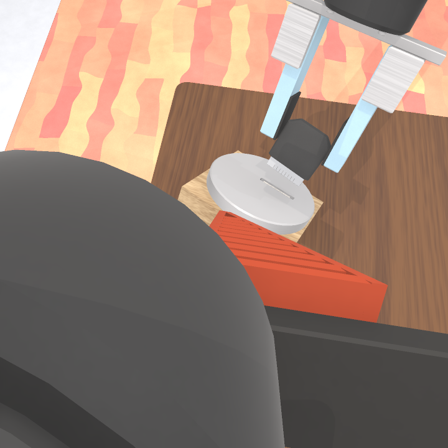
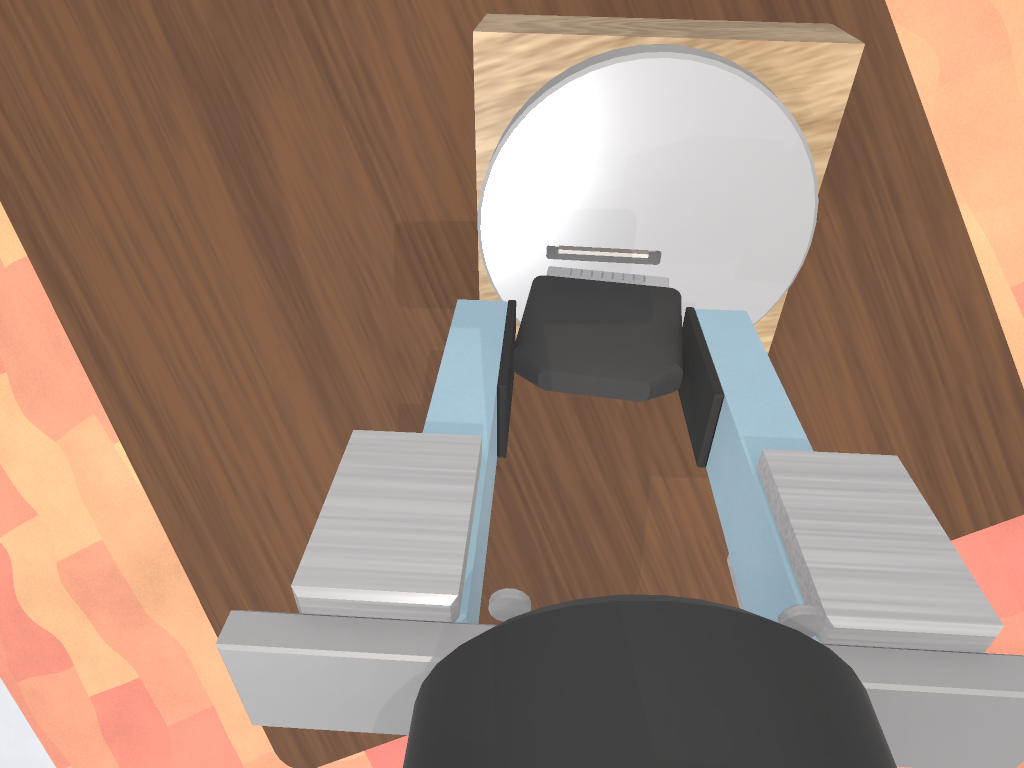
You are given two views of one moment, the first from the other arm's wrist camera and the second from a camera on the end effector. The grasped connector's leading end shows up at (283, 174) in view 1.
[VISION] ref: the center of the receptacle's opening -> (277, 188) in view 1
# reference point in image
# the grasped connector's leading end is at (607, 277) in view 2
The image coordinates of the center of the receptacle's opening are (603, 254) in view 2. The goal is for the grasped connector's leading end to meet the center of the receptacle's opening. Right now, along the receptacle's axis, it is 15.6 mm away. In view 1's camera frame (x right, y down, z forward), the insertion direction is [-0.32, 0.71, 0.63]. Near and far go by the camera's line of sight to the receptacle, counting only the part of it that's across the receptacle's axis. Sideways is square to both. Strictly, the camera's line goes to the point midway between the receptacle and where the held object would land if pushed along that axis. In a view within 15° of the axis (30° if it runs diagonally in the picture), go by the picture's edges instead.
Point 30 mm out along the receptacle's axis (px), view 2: (604, 304)
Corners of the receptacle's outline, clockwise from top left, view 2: (546, 244), (662, 250), (659, 265), (546, 258)

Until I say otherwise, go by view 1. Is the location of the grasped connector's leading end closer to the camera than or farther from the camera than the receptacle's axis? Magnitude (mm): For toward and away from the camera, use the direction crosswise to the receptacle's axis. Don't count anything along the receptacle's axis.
Closer, 0.5 mm
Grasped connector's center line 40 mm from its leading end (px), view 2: (595, 365)
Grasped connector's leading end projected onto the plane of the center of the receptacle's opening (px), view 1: (275, 188)

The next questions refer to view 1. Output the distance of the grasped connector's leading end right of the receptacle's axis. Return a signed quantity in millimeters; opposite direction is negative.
-1.0

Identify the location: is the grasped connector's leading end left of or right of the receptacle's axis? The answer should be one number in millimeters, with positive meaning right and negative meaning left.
-1.0
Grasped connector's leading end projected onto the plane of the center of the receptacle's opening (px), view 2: (606, 253)

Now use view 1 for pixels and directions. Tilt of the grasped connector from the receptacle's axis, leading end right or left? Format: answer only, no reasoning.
Left

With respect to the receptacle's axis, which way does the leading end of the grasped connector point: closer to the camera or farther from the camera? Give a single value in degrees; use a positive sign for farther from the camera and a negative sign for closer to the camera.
-4
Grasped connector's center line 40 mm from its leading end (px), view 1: (308, 135)
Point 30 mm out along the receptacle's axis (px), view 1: (291, 161)
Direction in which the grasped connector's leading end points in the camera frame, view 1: [-0.42, 0.70, 0.58]

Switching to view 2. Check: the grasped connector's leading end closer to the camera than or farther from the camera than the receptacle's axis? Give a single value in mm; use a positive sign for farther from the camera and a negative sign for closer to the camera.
-0.5
